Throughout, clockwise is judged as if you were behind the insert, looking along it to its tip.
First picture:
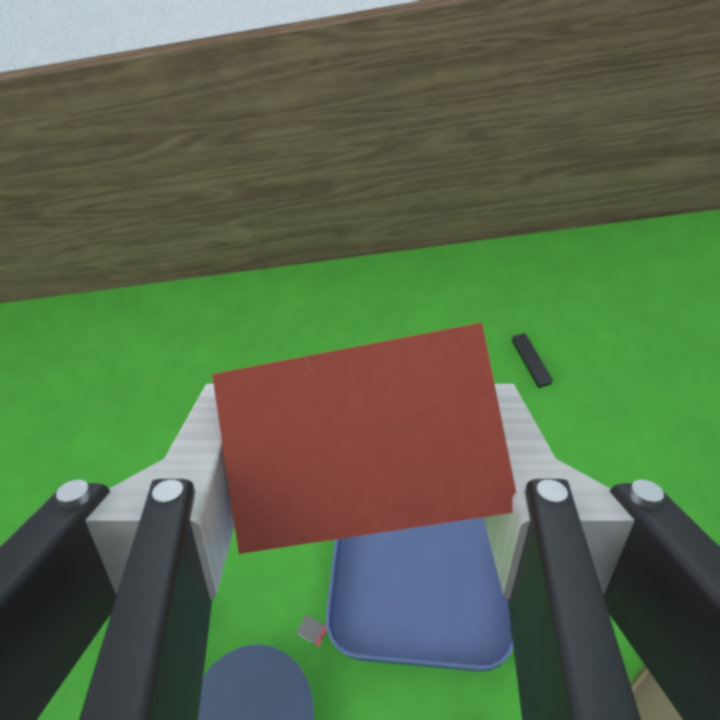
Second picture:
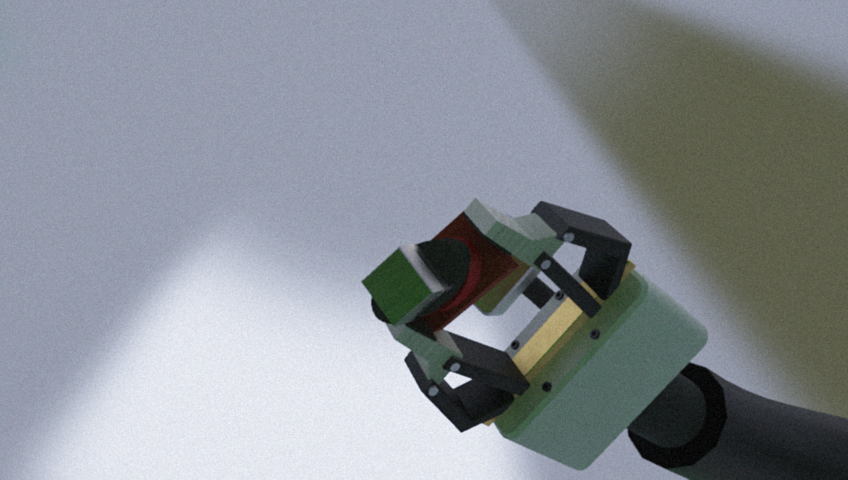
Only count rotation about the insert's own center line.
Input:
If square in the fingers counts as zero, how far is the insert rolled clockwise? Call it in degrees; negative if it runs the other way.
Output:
-10
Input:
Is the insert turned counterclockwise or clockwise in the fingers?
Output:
counterclockwise
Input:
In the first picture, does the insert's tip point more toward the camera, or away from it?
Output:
away
